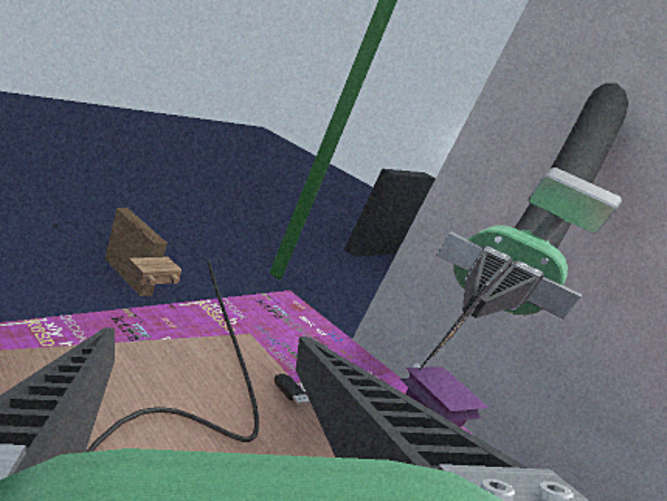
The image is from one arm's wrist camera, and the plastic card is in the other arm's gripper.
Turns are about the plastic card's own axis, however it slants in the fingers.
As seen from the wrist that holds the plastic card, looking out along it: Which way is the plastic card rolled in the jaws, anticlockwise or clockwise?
Anticlockwise
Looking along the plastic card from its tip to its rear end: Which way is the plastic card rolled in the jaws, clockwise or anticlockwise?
Clockwise
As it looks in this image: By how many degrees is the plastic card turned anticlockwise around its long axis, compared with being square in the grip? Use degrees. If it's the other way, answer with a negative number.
-5
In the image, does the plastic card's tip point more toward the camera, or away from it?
Toward
